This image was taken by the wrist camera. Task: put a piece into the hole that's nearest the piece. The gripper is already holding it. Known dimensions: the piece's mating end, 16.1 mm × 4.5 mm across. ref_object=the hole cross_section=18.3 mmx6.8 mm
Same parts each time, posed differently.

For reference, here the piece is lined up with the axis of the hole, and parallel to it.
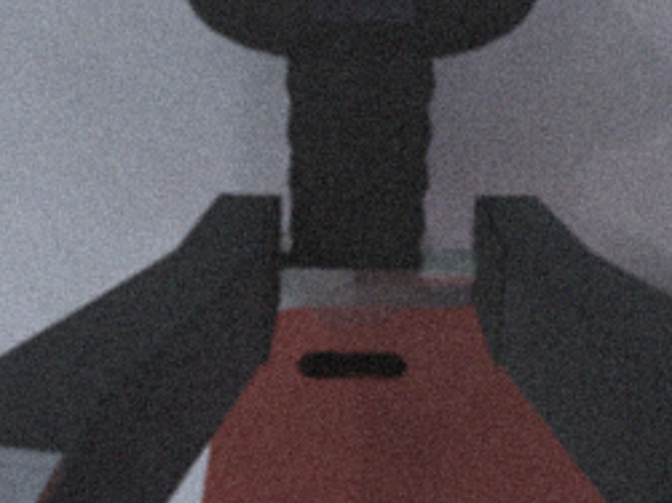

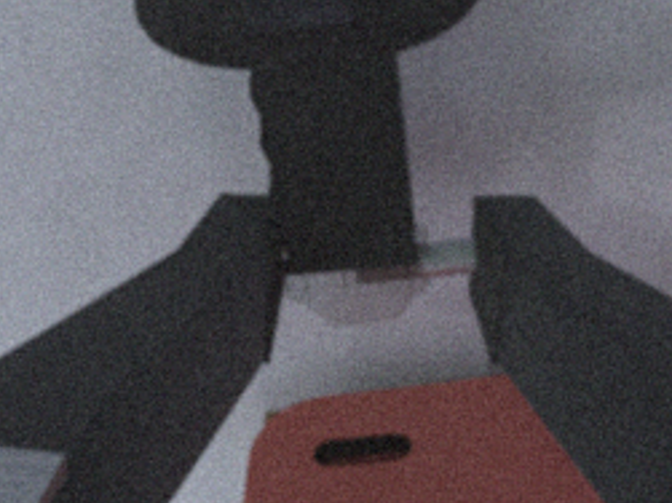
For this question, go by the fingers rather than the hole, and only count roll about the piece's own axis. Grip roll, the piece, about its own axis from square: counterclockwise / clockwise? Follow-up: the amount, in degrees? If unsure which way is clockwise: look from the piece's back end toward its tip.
0.0°
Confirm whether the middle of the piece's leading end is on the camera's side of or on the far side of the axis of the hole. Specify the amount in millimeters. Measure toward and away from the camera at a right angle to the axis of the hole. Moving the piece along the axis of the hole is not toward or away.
Camera's side, 1.0 mm
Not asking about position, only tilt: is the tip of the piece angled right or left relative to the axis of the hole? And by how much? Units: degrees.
Left, 2.3°
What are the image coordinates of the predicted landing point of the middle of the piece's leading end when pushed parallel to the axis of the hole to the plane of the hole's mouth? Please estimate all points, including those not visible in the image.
(389, 448)
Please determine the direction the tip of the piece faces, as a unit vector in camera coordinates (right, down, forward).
[0.16, 0.88, 0.45]

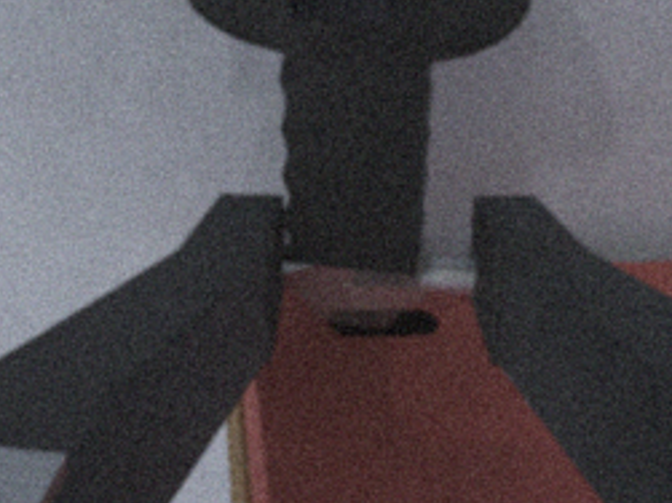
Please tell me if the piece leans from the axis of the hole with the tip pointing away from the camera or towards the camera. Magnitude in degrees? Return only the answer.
Away, 3.0°
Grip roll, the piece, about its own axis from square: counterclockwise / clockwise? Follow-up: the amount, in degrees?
Clockwise, 8.3°
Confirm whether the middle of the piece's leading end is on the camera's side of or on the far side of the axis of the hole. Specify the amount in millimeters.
Camera's side, 1.2 mm
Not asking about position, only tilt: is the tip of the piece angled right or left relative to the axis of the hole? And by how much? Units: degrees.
Right, 6.6°
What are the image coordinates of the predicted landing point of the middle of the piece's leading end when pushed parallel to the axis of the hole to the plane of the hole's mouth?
(353, 321)
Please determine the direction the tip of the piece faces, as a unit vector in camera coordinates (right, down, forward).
[0.03, 0.89, 0.46]

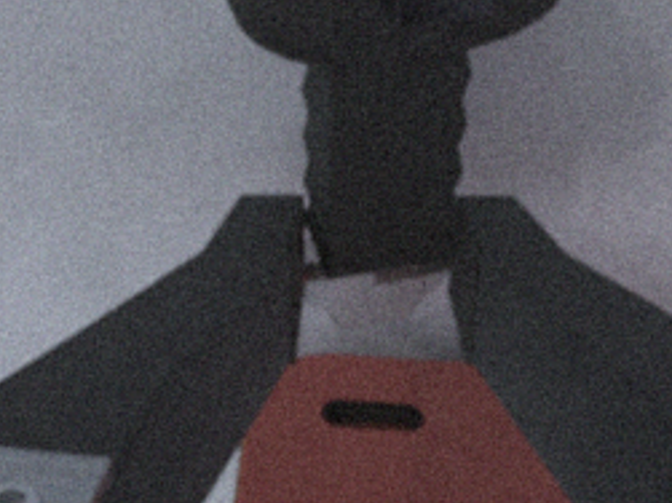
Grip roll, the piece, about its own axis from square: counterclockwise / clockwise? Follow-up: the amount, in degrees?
Counterclockwise, 16.3°
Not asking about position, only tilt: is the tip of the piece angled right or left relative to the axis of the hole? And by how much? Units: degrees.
Right, 5.2°
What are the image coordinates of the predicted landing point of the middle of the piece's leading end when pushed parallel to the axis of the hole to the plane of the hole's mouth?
(356, 413)
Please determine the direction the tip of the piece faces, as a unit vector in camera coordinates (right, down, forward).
[0.03, 0.89, 0.46]

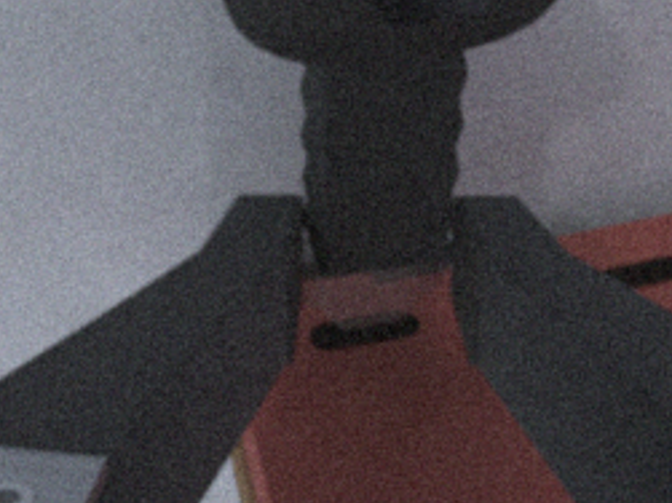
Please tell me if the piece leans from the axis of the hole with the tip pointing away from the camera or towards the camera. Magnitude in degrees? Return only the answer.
Away, 0.6°
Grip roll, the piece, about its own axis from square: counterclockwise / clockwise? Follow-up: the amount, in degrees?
Counterclockwise, 15.2°
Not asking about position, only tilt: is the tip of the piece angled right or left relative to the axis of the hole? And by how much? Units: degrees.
Right, 0.1°
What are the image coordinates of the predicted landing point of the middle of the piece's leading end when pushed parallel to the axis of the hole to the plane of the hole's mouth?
(370, 330)
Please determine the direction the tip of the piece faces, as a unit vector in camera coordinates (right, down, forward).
[0.03, 0.89, 0.46]

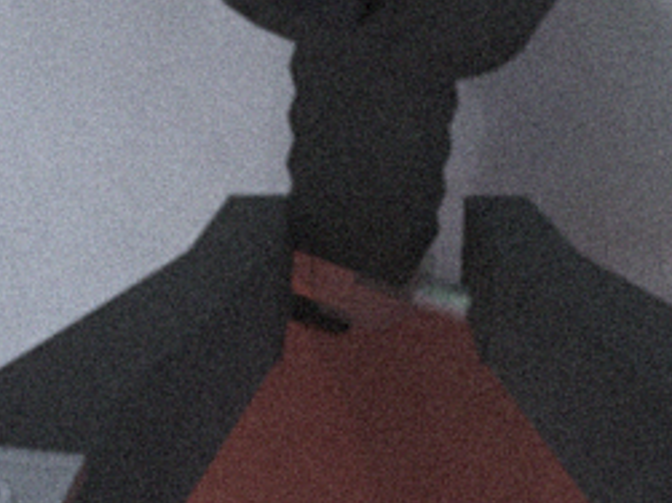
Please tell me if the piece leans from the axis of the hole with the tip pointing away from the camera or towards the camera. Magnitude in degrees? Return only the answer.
Away, 1.6°
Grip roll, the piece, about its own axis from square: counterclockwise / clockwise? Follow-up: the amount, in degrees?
Clockwise, 25.7°
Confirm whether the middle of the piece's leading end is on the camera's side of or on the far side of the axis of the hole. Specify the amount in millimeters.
Camera's side, 5.1 mm
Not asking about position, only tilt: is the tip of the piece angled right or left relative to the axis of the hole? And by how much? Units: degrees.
Left, 2.6°
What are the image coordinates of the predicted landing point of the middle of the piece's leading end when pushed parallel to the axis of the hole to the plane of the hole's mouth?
(355, 331)
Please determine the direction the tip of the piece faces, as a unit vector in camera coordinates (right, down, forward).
[-0.02, 0.88, 0.48]

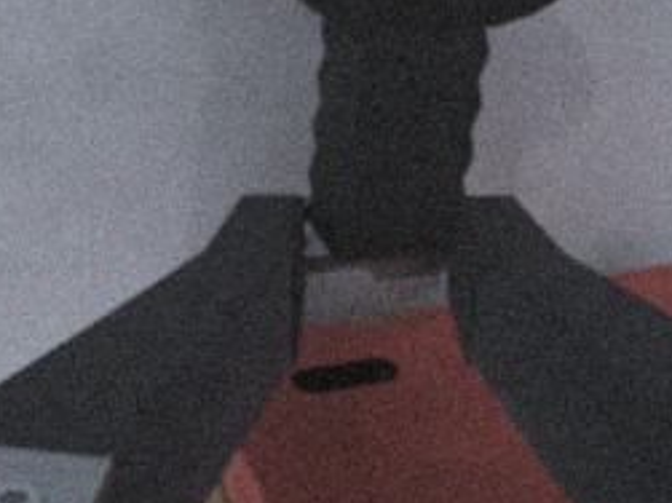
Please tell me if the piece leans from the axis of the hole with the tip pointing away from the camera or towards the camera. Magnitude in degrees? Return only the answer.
0.0°
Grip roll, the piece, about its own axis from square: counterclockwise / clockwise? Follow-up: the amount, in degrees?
Counterclockwise, 21.7°
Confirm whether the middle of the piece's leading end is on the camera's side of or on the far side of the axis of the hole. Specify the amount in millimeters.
Far side, 1.6 mm
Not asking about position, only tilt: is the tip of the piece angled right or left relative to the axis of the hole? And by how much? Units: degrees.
0.0°
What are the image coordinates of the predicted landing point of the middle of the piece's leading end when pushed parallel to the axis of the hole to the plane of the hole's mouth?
(360, 371)
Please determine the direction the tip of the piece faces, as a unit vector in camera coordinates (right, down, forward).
[-0.07, 0.95, 0.32]

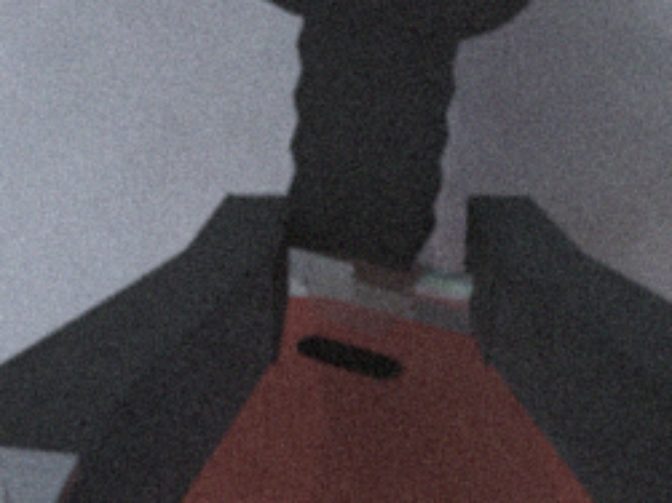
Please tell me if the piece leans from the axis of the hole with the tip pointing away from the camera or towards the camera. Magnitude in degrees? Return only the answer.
Towards, 0.3°
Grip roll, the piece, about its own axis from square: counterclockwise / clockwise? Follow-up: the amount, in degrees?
Clockwise, 21.0°
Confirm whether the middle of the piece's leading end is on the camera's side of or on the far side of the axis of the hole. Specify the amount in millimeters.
Camera's side, 0.4 mm
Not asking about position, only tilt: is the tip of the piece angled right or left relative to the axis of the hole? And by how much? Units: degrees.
Right, 0.1°
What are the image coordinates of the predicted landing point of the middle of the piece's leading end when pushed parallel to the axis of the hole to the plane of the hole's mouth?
(347, 358)
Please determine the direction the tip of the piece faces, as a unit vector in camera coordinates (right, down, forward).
[-0.05, 0.94, 0.34]
